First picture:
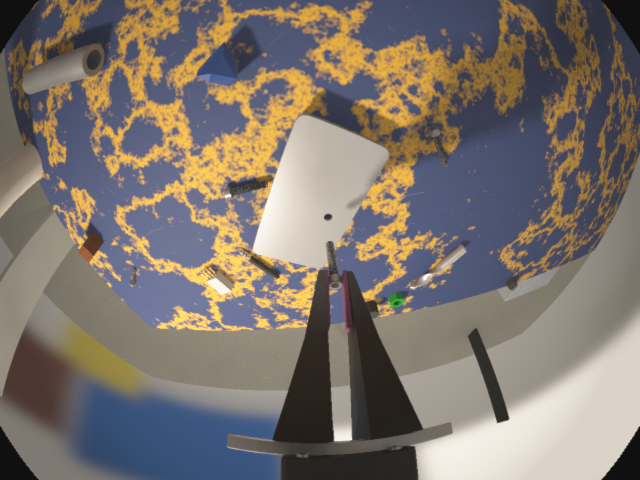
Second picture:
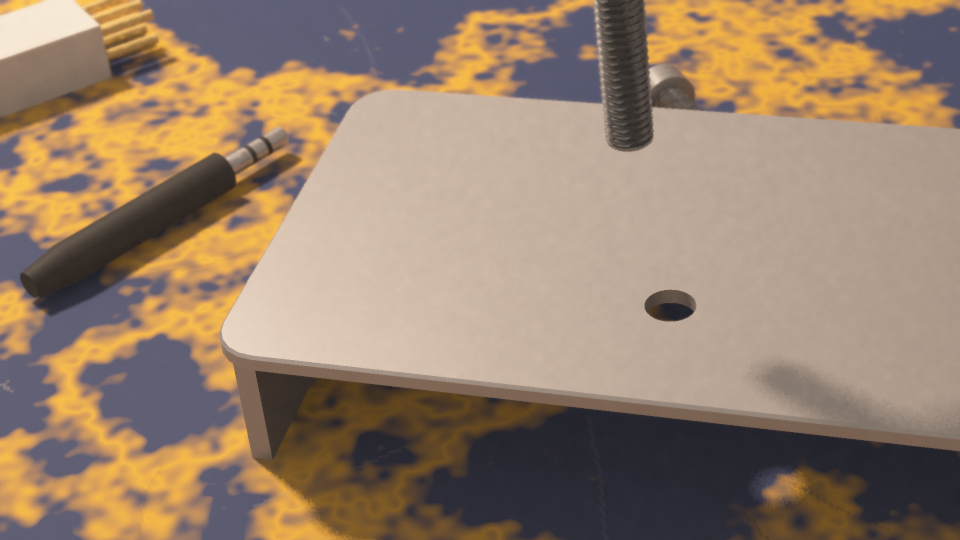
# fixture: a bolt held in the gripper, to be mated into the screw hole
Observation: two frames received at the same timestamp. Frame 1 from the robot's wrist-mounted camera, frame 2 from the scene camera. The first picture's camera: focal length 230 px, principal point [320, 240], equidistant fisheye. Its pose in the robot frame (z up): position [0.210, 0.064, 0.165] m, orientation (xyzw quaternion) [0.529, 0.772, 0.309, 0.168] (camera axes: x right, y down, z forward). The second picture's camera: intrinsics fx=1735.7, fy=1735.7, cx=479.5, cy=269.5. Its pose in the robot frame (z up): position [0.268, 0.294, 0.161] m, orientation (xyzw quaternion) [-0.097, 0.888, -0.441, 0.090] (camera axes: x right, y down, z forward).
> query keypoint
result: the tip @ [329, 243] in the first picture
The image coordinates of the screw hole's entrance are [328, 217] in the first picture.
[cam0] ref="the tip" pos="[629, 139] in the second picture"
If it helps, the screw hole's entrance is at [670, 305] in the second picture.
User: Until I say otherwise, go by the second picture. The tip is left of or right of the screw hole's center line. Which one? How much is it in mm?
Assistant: 5 mm left
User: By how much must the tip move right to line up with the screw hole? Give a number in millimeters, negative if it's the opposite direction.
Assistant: 5
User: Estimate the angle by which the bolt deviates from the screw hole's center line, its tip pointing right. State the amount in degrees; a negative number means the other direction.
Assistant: 2.4
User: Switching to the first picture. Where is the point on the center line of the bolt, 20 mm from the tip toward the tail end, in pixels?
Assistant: [332, 265]
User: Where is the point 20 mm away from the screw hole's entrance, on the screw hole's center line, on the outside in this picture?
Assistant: [330, 233]
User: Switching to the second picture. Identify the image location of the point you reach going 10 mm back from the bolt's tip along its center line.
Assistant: [624, 68]
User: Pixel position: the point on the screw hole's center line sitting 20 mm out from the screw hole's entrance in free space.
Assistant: [668, 177]
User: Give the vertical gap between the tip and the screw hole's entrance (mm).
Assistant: 25
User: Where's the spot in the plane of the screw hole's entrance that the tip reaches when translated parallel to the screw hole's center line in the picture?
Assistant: [634, 304]
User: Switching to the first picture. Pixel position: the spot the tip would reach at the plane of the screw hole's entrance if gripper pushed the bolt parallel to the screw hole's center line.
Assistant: [326, 222]
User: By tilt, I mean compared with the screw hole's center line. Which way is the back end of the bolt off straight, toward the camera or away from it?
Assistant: Away from the camera, by 2.4°.
